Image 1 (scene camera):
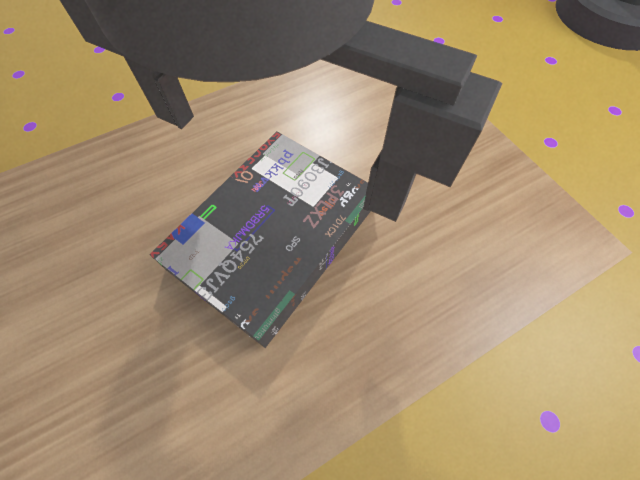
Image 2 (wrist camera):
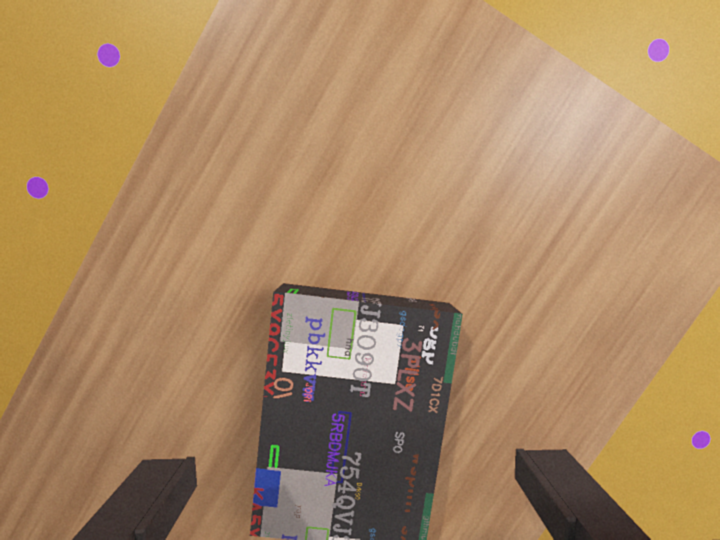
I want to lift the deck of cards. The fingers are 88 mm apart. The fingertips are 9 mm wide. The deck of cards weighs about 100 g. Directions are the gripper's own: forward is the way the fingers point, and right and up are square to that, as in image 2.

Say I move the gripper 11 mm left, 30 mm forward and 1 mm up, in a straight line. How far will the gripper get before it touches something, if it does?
All the way
